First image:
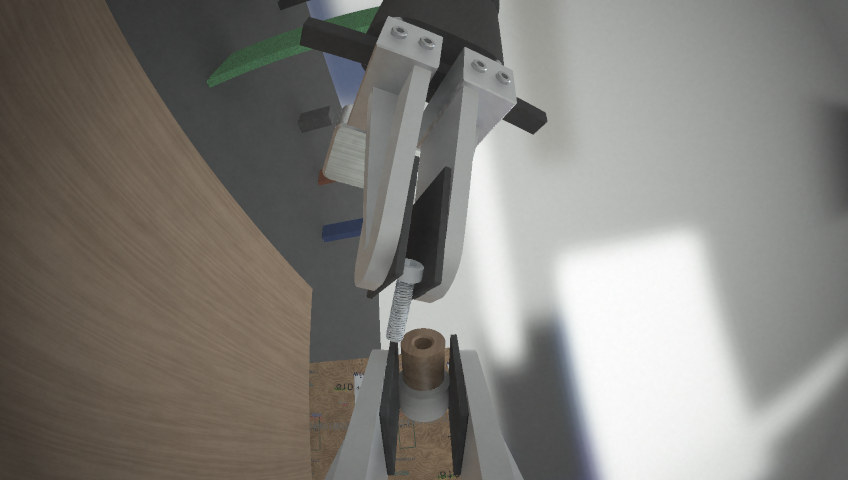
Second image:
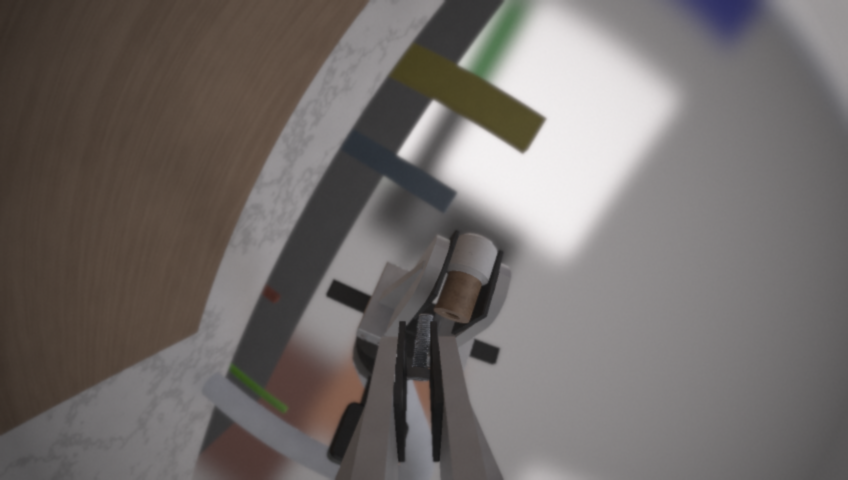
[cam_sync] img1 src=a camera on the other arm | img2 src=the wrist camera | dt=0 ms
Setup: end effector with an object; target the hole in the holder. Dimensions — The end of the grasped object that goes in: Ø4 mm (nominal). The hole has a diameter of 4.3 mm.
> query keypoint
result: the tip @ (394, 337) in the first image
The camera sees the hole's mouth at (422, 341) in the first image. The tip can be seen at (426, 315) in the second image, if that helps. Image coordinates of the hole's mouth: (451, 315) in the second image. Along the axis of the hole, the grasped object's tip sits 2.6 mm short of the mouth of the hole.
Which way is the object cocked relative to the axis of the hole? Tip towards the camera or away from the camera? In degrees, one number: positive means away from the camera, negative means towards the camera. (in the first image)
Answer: -7
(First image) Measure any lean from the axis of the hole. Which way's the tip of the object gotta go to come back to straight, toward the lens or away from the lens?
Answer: Away
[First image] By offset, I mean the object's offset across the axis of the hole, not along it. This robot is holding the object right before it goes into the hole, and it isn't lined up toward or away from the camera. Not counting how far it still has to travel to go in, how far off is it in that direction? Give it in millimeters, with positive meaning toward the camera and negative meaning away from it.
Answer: +1.1 mm
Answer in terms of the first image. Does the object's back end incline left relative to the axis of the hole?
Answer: No
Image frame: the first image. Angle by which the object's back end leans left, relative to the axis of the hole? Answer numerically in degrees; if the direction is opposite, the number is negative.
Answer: -13
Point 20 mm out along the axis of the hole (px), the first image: (421, 265)
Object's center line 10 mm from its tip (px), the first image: (402, 298)
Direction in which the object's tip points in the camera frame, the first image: [-0.20, 0.95, 0.25]
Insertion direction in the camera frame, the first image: [0.01, 0.92, 0.39]
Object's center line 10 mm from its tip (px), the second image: (421, 350)
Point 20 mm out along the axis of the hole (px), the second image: (425, 383)
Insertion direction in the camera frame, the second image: [0.36, -0.84, 0.41]
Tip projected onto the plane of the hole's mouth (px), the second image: (429, 307)
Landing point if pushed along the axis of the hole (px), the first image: (395, 346)
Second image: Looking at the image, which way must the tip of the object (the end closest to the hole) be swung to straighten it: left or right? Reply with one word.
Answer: right
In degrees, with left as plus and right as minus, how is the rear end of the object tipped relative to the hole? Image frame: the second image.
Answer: -14°
